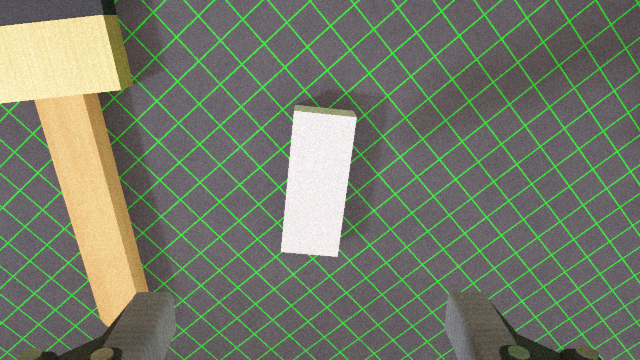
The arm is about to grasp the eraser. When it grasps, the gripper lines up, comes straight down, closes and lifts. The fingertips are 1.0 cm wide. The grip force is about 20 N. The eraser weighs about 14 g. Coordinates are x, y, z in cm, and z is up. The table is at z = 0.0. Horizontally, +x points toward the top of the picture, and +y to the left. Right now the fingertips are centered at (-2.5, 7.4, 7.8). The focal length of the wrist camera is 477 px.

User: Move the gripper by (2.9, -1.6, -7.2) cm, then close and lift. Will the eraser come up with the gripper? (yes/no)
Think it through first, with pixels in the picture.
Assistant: Open fingertips: (256, 140) and (441, 141)
Their height above the table: 0.6 cm
Way in: clear.
The fingers overlap it by 0.7 cm from their tips.
Width at the pads: 2.6 cm
Once gripped, the pads press on it about 10° from head-on.
Weight: about 14 g
Center of mass: (316, 182), 1.7 cm horizontally from the middle of where it's gripped
The pads can hold that.
Answer: yes

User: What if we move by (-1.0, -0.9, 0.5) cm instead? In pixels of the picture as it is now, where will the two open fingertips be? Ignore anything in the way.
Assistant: (205, 353) and (479, 351)

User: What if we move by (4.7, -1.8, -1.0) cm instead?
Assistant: (237, 133) and (518, 135)

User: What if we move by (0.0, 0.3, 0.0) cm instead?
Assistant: (165, 311) and (435, 310)
